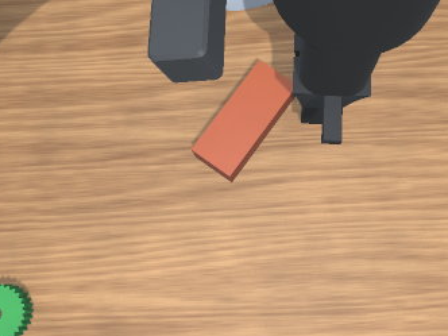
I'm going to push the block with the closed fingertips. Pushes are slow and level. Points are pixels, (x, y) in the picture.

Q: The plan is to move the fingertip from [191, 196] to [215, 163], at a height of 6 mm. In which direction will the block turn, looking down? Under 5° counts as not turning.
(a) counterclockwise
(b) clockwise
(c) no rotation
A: c
